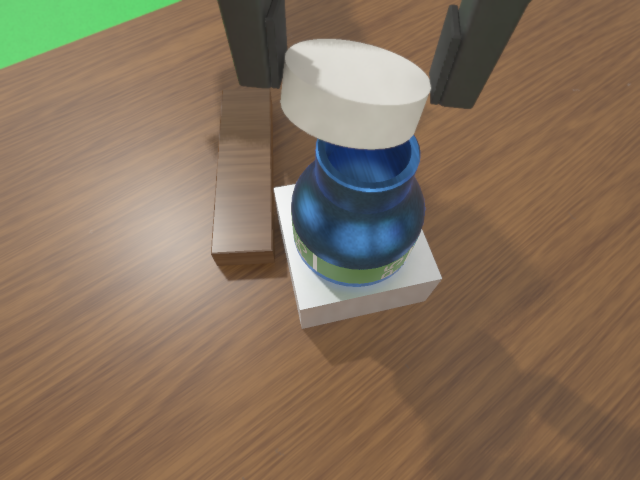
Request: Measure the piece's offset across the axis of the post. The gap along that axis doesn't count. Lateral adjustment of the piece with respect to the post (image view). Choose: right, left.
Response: Right
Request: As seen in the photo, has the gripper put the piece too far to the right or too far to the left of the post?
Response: It has put it too far to the left.
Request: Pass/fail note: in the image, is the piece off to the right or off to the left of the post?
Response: Off to the left
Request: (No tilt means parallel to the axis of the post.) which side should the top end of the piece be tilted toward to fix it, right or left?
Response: left
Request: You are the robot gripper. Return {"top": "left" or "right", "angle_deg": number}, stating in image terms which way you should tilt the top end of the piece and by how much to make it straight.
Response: {"top": "left", "angle_deg": 6}
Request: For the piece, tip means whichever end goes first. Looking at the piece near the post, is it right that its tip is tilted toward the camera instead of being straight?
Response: Yes
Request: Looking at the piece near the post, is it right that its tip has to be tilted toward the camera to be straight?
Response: No
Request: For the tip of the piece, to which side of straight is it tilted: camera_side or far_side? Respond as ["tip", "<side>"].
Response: ["tip", "camera_side"]
